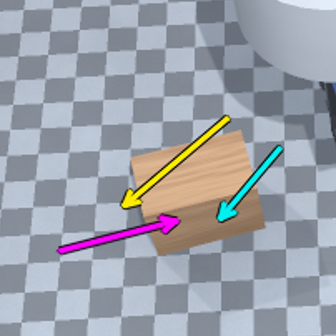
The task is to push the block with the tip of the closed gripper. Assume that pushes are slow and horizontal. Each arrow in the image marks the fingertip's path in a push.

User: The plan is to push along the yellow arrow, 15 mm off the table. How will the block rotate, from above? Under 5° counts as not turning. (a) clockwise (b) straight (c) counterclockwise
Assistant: c
